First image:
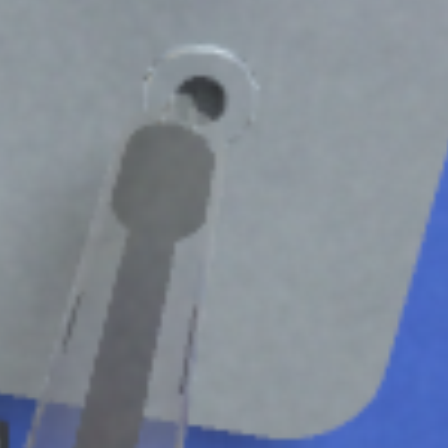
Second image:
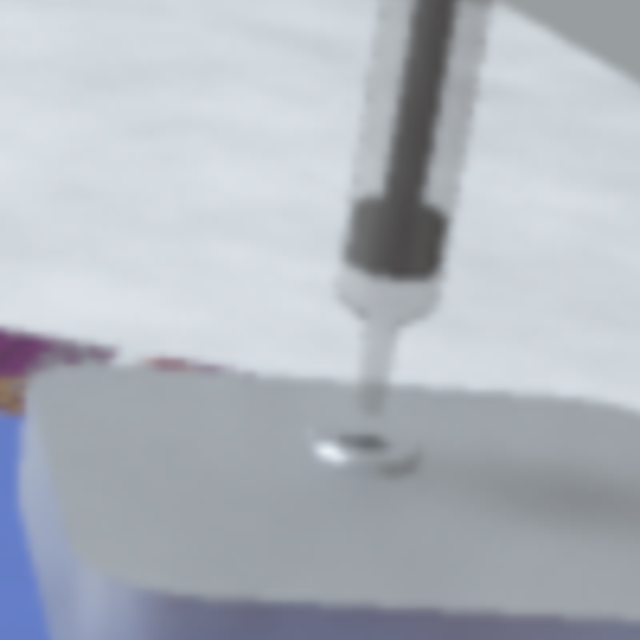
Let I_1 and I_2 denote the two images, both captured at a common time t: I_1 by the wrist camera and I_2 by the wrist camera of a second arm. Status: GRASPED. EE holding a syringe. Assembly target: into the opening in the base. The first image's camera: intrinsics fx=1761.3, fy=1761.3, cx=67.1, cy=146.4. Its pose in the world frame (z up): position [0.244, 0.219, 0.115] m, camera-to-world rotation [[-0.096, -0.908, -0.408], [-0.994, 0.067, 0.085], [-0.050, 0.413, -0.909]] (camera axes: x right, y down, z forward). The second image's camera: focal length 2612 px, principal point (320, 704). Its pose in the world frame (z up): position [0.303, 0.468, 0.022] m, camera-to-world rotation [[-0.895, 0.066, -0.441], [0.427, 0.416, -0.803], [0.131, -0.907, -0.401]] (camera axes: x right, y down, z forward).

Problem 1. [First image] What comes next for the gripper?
Tilt the syringe's tail end 5° right, pivoting on its tip. Shift the syringe 2.2 mm right and 1.4 mm farther from the camera. Then push it straight in.
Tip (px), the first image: (181, 106)
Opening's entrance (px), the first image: (200, 100)
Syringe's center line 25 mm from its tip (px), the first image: (159, 202)
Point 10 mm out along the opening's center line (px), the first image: (201, 136)
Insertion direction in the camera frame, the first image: [0.05, -0.41, 0.91]
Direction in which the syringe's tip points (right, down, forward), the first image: [0.14, -0.39, 0.91]
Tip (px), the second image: (368, 409)
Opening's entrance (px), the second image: (365, 442)
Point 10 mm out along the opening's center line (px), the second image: (377, 357)
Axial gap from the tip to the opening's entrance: 4.7 mm
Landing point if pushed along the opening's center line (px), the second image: (362, 449)
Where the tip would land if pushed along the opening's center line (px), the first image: (180, 90)
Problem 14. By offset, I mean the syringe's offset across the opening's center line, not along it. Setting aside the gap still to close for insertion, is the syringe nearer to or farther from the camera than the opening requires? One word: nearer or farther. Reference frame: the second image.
nearer
